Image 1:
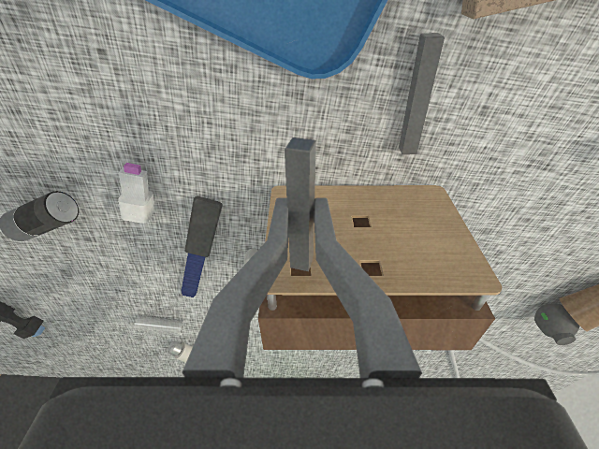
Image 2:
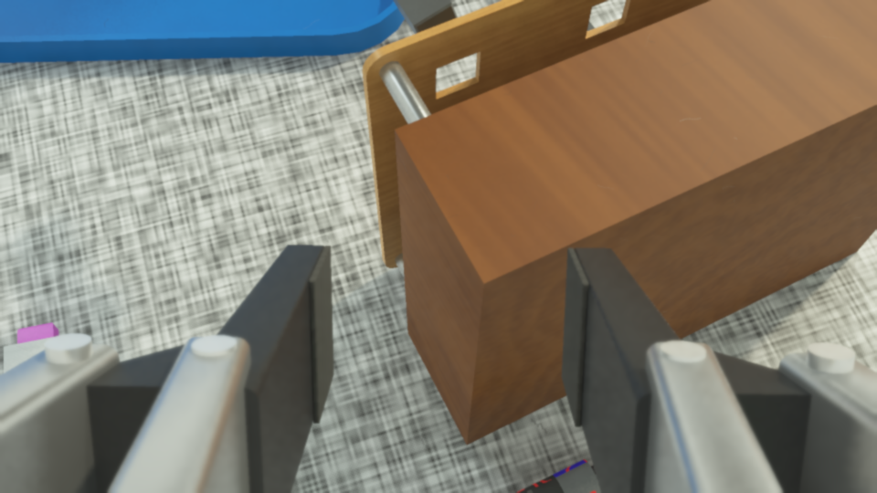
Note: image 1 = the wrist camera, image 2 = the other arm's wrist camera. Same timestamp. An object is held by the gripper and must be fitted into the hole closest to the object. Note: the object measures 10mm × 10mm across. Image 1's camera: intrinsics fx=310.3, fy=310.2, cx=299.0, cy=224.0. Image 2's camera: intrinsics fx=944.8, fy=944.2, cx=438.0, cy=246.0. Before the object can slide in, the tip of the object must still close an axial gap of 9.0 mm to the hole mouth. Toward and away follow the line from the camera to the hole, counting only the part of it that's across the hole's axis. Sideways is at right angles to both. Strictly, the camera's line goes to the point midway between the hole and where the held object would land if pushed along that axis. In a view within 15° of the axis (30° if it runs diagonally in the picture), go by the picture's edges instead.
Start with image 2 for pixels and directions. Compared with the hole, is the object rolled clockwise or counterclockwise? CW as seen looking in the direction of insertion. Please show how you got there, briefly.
Across its tip, its midline runs from (421, 38) to (455, 17)
Matched to the hole, that would run from (420, 34) to (456, 20)
So it's rolled about 16° clockwise
Answer: clockwise
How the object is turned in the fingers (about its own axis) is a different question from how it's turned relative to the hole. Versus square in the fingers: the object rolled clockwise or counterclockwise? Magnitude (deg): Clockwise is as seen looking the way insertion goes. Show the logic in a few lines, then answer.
Across its tip, its midline runs from (421, 38) to (455, 17)
Square in the fingers, that would run from (420, 34) to (456, 20)
So it's rolled about 16° clockwise
Answer: clockwise, 16°
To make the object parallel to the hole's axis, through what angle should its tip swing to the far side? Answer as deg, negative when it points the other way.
0
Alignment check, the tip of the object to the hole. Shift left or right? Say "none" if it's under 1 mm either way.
left
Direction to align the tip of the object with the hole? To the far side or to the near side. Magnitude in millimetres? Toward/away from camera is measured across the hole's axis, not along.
far side, 4.0 mm
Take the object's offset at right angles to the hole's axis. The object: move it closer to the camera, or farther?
Farther
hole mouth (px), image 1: (300, 267)
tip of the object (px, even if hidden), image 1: (301, 263)
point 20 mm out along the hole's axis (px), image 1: (300, 242)
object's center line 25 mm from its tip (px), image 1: (301, 228)
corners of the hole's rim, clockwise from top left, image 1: (291, 260), (310, 260), (310, 275), (290, 275)
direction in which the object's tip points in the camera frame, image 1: [0.01, 0.75, 0.66]
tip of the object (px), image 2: (438, 27)
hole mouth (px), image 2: (454, 69)
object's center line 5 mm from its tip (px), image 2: (428, 12)
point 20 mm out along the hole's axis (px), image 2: (415, 8)
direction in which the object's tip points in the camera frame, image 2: [0.46, 0.79, -0.42]
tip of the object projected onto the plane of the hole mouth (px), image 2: (456, 55)
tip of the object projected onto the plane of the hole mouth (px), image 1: (301, 273)
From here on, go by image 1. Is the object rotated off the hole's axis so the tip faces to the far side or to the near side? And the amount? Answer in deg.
0°
